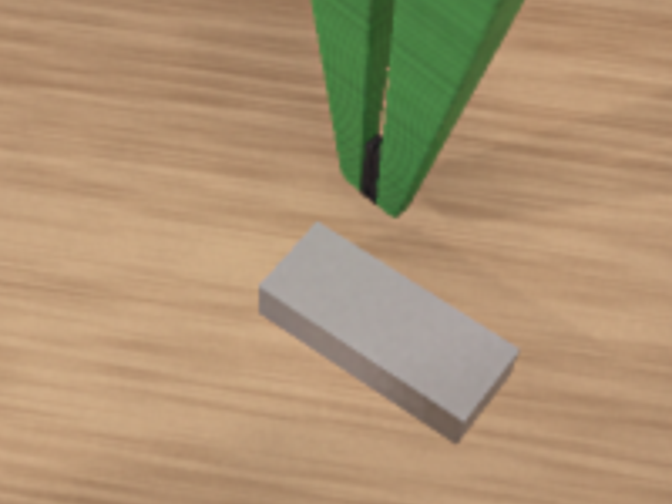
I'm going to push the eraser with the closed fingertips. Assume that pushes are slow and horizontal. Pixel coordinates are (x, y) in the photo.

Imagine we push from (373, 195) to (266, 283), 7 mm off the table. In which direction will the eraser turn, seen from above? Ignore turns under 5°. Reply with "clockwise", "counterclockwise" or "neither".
counterclockwise

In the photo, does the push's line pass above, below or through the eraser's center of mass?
Above it

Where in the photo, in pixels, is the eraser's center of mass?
(385, 330)

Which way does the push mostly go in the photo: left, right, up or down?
left
